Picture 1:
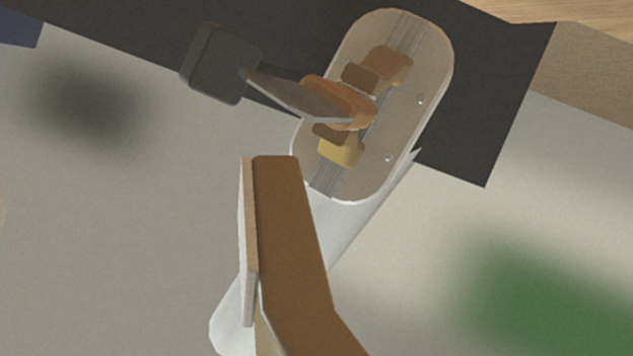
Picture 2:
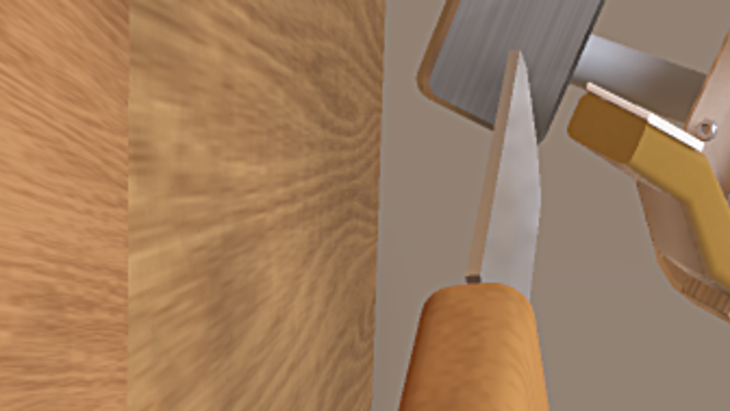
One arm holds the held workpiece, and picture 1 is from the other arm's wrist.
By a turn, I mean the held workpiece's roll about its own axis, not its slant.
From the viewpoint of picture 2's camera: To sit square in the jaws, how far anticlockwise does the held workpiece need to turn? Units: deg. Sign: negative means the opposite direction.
-6

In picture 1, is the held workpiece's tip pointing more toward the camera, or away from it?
toward

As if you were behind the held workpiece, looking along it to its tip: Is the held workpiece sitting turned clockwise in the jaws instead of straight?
no

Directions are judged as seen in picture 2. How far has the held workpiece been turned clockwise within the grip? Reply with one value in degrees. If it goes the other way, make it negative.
-6

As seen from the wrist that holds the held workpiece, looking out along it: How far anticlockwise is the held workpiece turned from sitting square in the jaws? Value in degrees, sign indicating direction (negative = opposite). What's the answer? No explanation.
6
